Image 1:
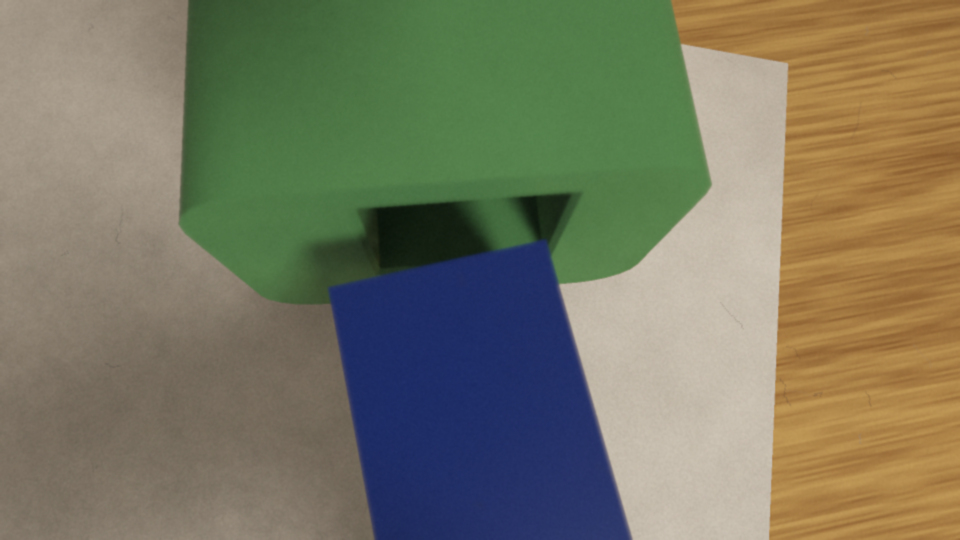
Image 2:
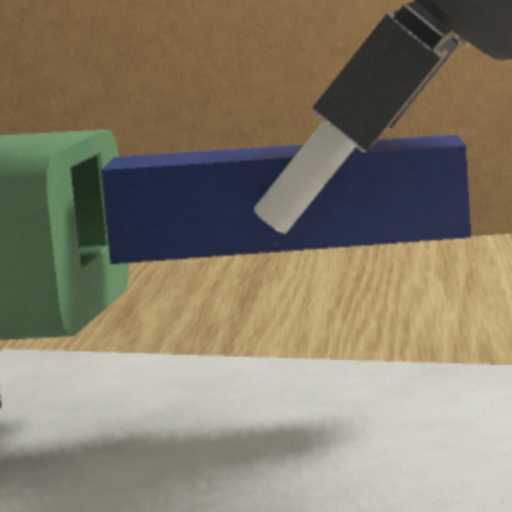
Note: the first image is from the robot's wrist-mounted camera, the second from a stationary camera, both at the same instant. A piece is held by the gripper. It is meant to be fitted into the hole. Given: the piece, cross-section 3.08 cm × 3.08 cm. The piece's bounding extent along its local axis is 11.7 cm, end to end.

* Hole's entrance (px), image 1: [464, 239]
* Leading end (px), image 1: [440, 290]
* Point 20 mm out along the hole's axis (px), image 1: [476, 358]
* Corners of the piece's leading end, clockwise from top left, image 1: [327, 287], [546, 239], [521, 292], [359, 329]
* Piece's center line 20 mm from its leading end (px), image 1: [469, 413]
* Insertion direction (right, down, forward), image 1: [-0.10, -0.96, 0.28]
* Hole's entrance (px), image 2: [91, 208]
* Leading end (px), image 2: [112, 209]
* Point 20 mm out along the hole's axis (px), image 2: [150, 205]
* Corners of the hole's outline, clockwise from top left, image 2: [71, 169], [100, 155], [109, 245], [81, 265]
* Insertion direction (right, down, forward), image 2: [-1.00, 0.05, 0.02]
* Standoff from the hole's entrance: 8.4 mm
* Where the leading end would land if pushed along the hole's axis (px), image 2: [86, 210]
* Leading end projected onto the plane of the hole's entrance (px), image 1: [436, 241]

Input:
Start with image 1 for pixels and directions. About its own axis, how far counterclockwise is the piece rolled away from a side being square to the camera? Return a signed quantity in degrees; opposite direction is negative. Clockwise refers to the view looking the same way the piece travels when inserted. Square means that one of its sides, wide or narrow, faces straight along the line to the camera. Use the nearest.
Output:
-2

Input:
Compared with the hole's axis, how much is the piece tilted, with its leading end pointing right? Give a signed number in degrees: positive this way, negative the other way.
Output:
-8

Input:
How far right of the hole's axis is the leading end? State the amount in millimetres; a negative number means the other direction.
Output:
-4.7

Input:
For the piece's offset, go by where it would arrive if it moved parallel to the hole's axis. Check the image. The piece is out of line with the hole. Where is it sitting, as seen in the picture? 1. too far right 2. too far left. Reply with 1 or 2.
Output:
2

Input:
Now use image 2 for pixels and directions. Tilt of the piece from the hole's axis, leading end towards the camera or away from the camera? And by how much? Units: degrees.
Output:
8° towards

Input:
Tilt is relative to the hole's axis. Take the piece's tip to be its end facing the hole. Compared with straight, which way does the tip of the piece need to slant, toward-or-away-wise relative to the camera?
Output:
Away from the camera
